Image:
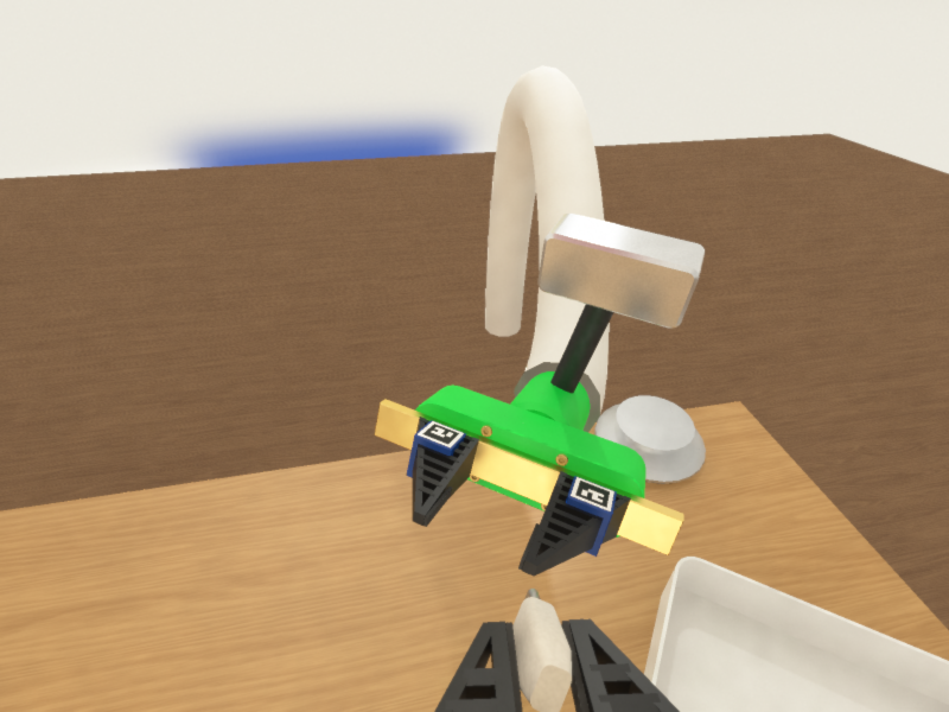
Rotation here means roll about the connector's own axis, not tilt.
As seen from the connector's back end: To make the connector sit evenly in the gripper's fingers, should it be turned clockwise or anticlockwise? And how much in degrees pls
23.7° anticlockwise
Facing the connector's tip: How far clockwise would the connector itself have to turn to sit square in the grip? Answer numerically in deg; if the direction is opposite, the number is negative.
23.7
